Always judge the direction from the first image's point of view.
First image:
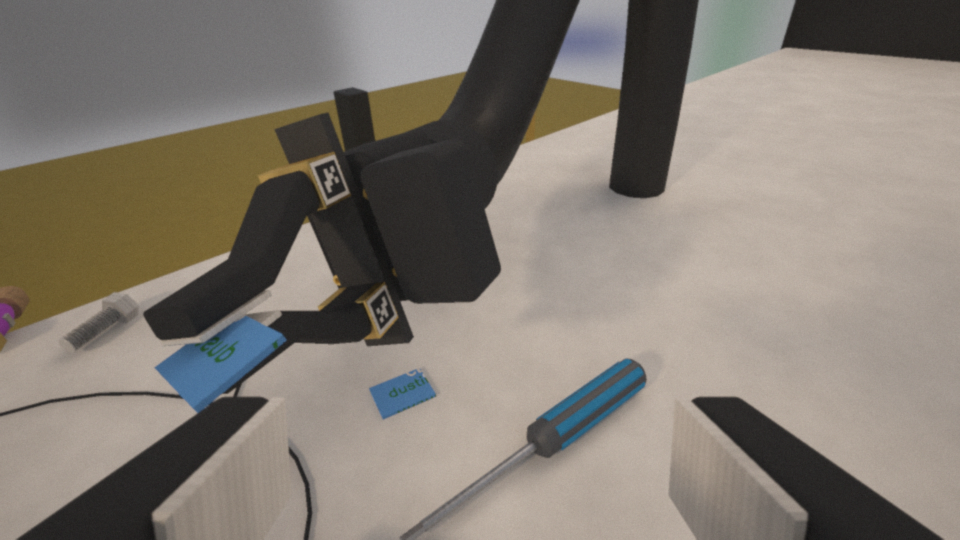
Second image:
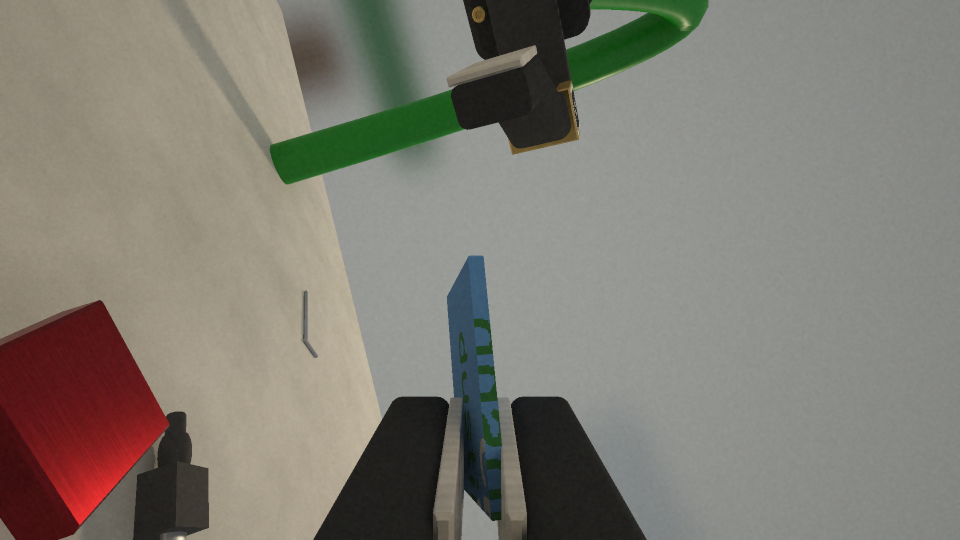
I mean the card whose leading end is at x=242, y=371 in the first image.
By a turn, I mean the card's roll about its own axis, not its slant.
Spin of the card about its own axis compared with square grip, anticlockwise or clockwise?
Anticlockwise
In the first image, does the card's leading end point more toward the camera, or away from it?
Toward
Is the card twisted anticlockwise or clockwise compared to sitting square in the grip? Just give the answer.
Anticlockwise
